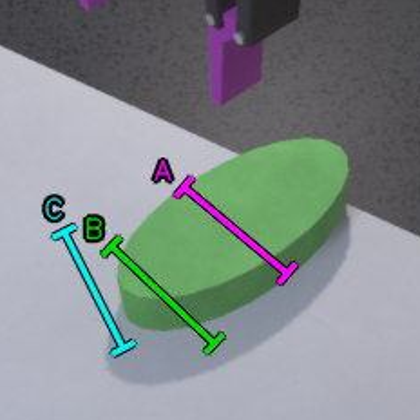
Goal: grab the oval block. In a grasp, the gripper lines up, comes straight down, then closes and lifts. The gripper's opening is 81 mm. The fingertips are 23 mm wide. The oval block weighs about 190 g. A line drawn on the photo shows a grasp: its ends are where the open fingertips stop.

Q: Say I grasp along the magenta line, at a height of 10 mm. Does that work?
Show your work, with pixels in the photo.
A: Open fingertips: (184, 187) and (287, 273)
Way in: clear.
The fingers overlap it by 18 mm from their tips.
Width at the pads: 65 mm
Once gripped, the pads press on it head-on.
Weight: about 190 g
Center of mass: (239, 229), 1 mm horizontally from the middle of where it's gripped
The pads can hold that.
Answer: Yes.
